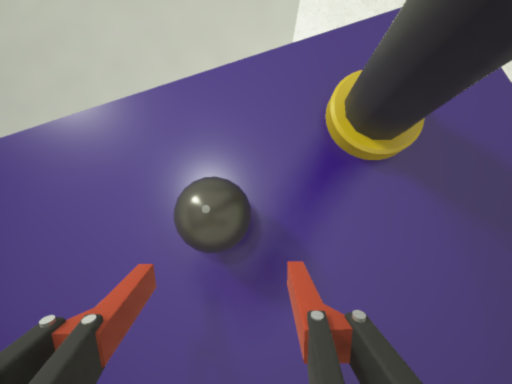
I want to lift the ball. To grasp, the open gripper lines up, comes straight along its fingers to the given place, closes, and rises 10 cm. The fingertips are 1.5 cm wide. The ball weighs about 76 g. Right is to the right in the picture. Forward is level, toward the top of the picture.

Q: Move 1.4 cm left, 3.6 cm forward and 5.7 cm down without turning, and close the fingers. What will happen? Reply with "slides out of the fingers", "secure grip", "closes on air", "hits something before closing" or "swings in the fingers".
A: secure grip

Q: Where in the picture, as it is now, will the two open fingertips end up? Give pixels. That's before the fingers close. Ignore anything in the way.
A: (169, 220) and (260, 218)

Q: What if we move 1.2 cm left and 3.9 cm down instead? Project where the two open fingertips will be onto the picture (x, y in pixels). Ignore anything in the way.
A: (160, 269) and (264, 267)

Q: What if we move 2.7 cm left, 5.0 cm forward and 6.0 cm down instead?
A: (156, 203) and (244, 201)

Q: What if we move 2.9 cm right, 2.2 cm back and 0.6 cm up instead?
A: (204, 324) and (347, 321)

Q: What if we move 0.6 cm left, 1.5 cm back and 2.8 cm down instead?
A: (160, 295) and (272, 293)
